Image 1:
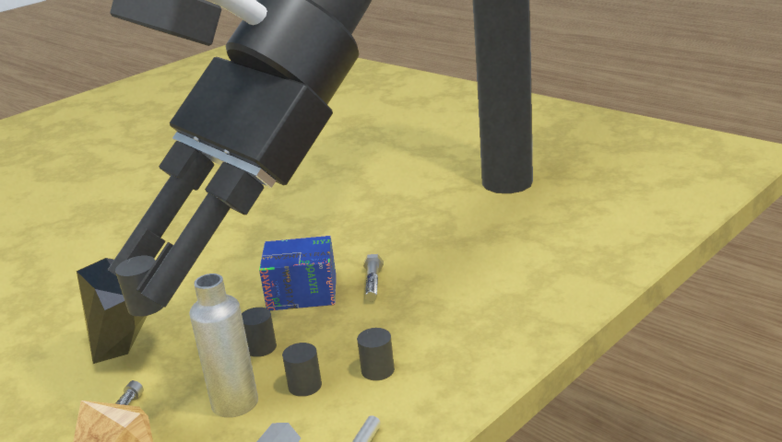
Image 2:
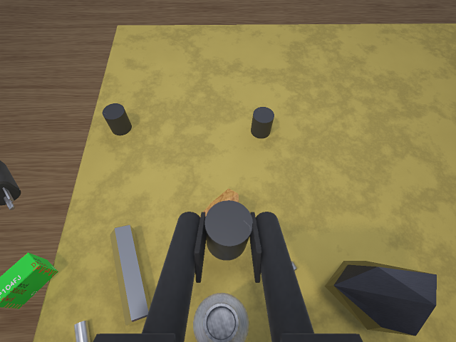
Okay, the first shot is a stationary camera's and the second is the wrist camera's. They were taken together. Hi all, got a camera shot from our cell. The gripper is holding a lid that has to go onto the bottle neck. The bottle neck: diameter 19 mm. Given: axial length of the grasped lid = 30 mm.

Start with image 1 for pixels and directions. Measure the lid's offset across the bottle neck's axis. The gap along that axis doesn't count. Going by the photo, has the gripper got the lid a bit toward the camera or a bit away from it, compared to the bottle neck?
A bit toward the camera, 16 mm.
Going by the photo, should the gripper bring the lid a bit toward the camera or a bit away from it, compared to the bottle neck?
A bit away from the camera, 16 mm.
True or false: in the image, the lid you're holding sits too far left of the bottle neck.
True
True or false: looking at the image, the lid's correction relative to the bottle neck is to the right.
True
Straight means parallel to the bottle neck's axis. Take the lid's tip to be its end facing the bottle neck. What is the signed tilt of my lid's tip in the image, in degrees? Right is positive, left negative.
2°
